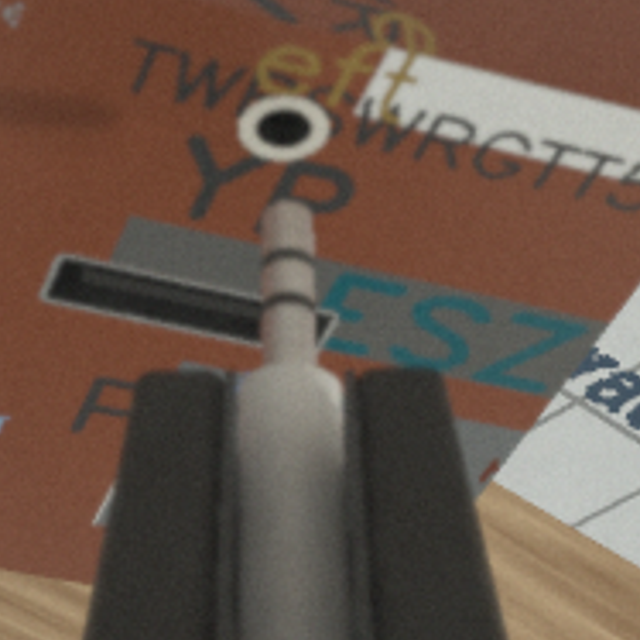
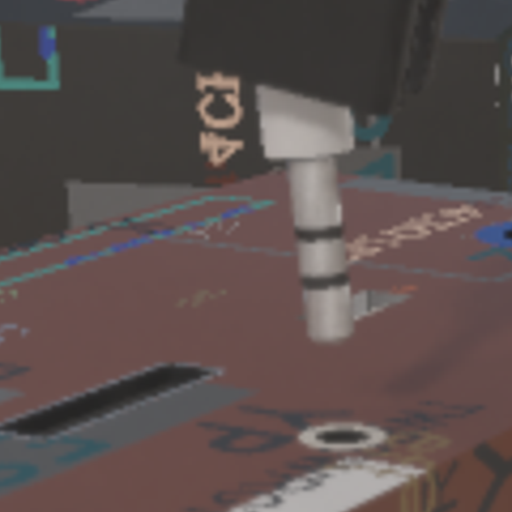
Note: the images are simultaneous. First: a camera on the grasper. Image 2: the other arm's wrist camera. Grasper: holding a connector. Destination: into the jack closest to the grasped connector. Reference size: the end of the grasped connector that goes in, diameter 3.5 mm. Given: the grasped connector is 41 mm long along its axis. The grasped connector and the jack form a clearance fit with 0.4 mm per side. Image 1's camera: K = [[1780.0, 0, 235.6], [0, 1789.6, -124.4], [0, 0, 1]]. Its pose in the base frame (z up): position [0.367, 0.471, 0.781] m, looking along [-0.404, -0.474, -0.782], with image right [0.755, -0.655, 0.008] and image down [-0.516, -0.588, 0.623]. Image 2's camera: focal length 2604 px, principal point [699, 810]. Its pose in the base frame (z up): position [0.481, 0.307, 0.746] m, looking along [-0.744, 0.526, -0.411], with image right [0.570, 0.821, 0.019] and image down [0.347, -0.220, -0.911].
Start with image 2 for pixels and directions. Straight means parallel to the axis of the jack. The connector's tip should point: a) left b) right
a
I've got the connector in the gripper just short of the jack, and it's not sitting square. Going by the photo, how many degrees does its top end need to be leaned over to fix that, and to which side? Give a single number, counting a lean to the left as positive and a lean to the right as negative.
-5°
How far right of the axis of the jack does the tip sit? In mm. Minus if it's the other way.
-0.5
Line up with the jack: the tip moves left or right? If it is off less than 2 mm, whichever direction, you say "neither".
neither
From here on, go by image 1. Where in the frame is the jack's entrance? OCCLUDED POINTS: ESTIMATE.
[283, 128]
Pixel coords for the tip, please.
[286, 211]
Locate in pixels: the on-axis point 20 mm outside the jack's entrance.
[292, 356]
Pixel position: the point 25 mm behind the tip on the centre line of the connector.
[292, 555]
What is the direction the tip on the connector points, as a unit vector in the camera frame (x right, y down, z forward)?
[0.01, -0.69, 0.73]
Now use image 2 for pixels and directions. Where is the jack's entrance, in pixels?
[342, 437]
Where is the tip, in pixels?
[332, 340]
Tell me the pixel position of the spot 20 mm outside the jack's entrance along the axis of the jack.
[332, 171]
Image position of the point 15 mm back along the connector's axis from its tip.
[307, 136]
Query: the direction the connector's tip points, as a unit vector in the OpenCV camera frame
[0.06, 0.92, 0.39]
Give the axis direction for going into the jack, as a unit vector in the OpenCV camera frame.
[-0.02, 0.91, 0.41]
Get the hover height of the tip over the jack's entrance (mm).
7.4 mm
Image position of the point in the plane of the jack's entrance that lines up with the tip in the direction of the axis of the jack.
[336, 436]
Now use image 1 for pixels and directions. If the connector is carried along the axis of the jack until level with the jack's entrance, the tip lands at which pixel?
[283, 133]
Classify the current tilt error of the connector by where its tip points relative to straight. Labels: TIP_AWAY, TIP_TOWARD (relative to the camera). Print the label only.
TIP_TOWARD
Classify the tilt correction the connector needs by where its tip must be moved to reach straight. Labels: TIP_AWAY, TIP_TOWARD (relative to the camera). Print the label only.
TIP_AWAY
